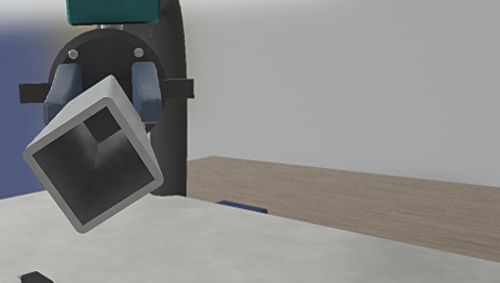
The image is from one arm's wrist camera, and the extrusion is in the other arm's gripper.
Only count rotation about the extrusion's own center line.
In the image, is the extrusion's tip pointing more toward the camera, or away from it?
toward
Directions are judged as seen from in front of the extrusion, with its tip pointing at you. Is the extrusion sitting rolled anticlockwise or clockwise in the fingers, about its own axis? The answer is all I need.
anticlockwise
